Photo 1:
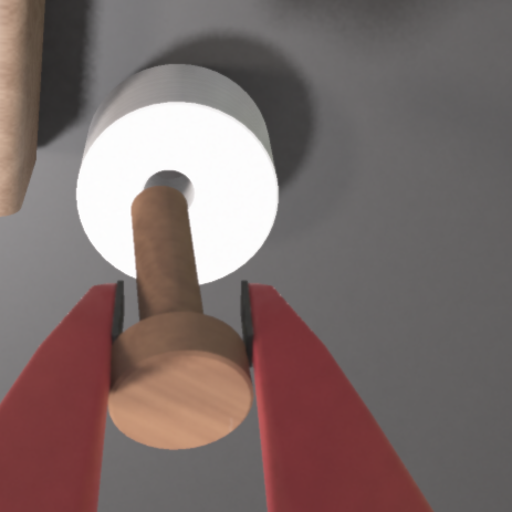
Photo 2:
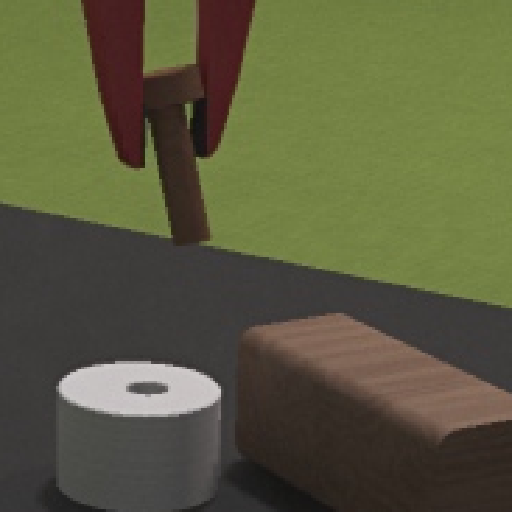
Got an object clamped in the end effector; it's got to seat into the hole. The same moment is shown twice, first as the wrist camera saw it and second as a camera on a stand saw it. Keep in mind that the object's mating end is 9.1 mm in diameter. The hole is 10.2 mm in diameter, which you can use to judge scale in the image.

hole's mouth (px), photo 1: [169, 194]
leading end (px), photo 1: [159, 208]
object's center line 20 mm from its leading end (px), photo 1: [169, 295]
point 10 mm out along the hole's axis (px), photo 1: [168, 215]
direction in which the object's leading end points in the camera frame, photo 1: [-0.09, -0.65, 0.76]
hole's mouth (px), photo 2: [147, 387]
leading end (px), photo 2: [192, 241]
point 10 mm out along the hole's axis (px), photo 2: [147, 348]
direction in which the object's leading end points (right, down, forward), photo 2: [0.20, 0.98, 0.05]
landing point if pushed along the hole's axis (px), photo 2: [188, 405]
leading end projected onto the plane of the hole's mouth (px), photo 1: [163, 120]
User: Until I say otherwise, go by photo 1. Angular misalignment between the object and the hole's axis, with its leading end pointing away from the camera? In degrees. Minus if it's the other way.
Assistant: -14
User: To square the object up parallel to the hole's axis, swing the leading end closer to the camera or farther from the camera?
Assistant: farther
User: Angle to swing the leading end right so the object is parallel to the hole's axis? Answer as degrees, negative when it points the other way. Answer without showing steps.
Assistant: 6
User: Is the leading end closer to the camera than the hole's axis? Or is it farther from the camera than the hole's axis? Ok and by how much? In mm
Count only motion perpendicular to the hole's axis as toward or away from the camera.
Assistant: 15 mm closer
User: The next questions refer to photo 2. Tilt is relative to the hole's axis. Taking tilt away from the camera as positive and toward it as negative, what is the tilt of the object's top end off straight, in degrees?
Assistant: +8°
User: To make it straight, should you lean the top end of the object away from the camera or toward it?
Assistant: toward
